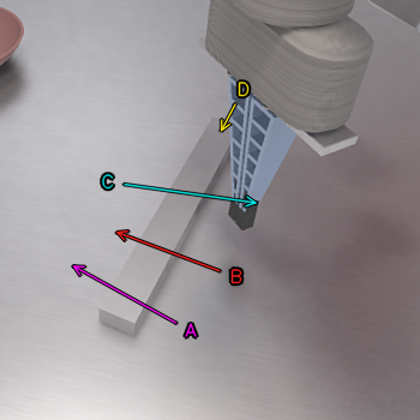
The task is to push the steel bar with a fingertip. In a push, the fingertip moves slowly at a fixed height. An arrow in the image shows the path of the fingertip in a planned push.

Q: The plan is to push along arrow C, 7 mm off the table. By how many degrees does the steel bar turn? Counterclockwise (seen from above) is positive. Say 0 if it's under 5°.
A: -33
